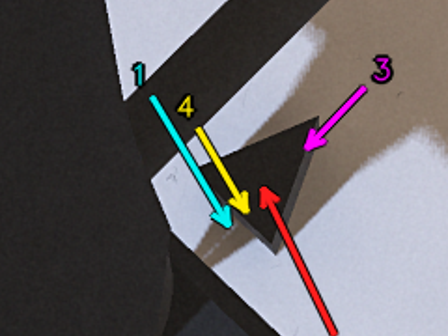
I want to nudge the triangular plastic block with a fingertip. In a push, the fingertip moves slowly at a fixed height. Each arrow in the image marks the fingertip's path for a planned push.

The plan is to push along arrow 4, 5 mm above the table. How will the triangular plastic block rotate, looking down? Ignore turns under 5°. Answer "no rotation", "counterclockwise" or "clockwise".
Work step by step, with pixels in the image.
The push goes from [198, 129] to [245, 210].
In the image, it goes mostly down.
The center of mass is at [263, 184]. Projected to the push's height, it's at [265, 190].
The push's line passes left of the center of mass.
Pushing down, left of the center of mass, turns it counterclockwise.
Answer: counterclockwise
